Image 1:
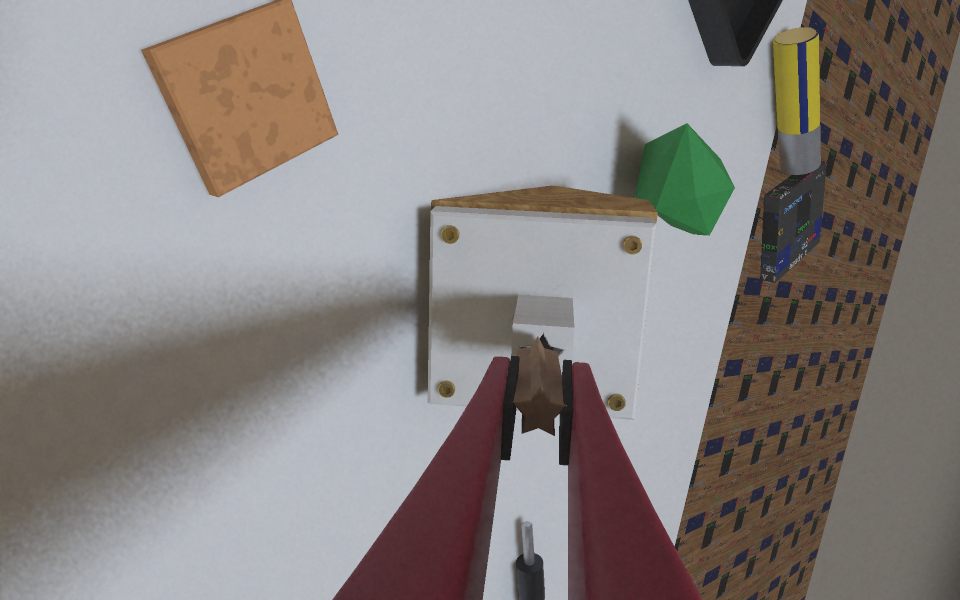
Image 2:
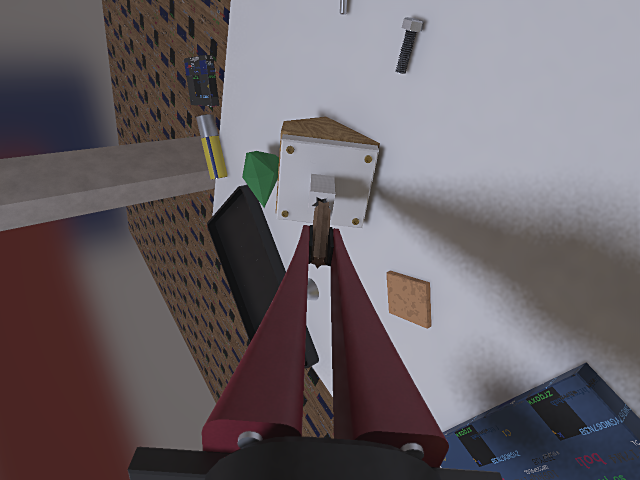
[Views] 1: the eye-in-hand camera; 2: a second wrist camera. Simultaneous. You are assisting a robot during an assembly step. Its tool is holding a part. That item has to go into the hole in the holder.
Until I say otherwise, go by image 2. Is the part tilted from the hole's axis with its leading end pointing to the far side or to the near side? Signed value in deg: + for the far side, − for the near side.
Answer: -8.6
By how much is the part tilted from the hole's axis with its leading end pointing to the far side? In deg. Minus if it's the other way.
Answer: -8.6
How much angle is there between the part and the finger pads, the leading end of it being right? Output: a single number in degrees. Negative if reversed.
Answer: 1.9
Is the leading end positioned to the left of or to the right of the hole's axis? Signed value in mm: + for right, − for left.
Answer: 1
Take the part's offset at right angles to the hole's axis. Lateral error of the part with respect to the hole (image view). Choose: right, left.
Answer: Right
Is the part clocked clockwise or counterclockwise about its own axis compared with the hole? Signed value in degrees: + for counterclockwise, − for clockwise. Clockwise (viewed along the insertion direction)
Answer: 0.0
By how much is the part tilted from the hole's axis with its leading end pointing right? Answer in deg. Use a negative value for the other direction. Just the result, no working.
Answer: 2.9
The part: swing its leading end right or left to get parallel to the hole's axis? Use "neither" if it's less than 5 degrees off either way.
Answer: neither
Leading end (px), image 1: x=536, y=356
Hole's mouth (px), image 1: x=541, y=355
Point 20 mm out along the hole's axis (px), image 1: x=539, y=390
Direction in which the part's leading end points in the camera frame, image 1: [0.07, -0.14, 0.99]
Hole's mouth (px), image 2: x=321, y=204
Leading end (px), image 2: x=323, y=206
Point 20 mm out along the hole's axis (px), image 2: x=321, y=222
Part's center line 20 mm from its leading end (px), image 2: x=321, y=229
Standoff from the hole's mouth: 2 mm
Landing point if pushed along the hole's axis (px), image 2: x=323, y=205
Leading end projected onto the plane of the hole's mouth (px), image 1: x=536, y=353
